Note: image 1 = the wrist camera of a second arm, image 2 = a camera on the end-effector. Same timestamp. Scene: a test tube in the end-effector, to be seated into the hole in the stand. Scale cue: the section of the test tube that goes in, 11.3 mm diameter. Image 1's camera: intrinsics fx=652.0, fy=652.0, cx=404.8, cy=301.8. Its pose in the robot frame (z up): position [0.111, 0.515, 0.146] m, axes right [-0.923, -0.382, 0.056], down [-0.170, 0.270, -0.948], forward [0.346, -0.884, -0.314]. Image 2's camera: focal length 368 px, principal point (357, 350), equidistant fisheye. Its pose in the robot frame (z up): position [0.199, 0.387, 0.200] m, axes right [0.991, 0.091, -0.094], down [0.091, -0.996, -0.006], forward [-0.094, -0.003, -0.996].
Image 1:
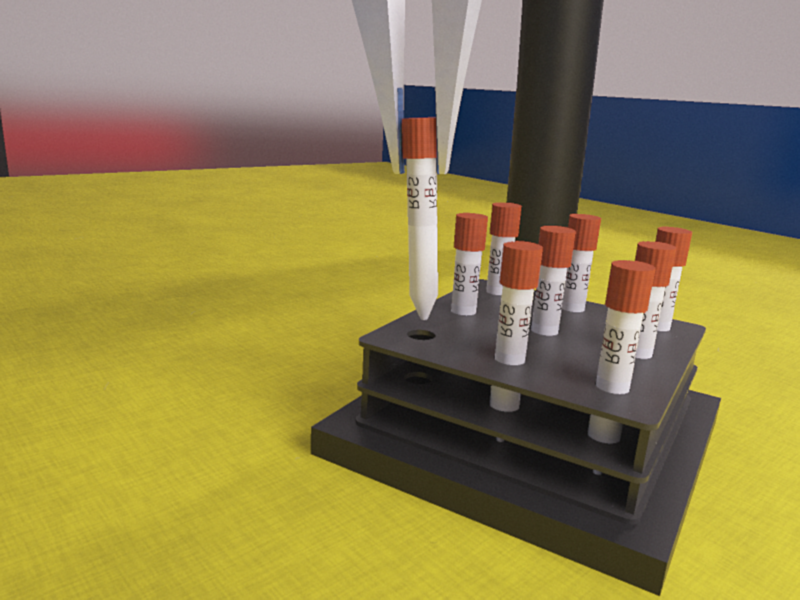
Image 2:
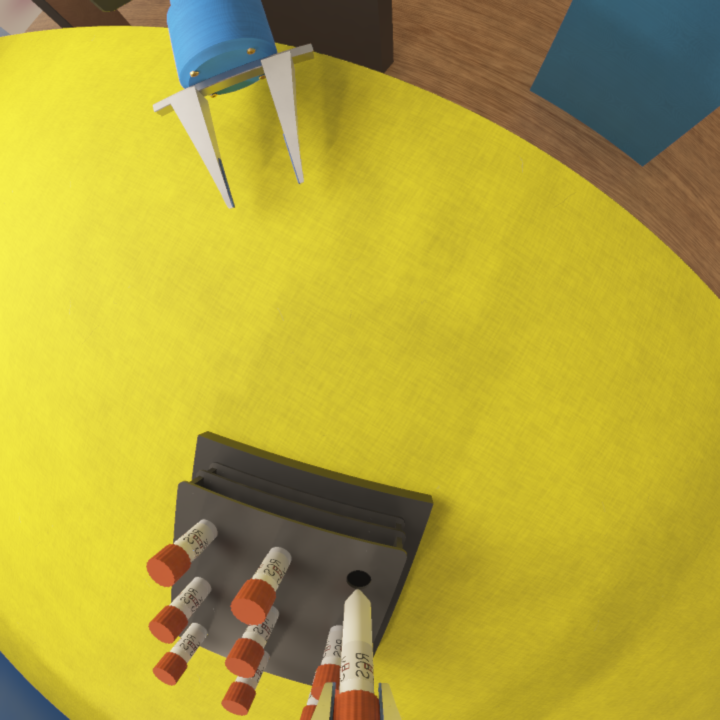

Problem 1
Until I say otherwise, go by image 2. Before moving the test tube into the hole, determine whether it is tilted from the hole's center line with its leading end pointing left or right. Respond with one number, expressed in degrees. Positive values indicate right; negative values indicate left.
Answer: -5

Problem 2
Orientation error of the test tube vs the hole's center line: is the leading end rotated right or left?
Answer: Left

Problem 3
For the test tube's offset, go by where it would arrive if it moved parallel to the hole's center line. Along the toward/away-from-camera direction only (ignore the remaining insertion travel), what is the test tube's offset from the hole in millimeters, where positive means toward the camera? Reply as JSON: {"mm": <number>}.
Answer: {"mm": -2.8}

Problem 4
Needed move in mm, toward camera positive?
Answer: 2.8 mm

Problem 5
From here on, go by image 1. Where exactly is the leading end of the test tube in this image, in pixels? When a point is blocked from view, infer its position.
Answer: (424, 318)

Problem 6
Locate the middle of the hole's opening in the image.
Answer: (421, 334)

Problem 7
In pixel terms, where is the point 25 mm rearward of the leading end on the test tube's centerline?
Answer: (422, 259)

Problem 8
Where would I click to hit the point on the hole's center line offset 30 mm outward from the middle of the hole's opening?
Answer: (426, 264)

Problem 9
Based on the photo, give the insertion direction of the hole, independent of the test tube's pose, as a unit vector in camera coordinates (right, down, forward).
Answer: [-0.06, 0.95, 0.31]

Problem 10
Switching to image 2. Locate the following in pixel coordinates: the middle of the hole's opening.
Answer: (358, 579)

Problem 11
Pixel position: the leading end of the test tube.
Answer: (357, 591)

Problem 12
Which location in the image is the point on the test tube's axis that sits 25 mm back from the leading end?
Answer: (357, 626)

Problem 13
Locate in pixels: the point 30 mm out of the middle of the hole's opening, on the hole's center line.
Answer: (352, 619)

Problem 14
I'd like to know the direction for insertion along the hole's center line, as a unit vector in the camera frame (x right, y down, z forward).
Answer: [0.09, 0.01, 1.00]

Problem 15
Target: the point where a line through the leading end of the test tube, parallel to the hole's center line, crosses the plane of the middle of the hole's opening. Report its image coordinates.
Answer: (359, 584)

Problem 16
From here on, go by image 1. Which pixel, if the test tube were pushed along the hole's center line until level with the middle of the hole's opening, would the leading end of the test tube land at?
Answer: (423, 332)

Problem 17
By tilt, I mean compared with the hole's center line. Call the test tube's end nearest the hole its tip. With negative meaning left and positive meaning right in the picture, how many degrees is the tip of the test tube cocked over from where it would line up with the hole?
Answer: 5°

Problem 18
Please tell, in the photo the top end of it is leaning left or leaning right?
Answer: left
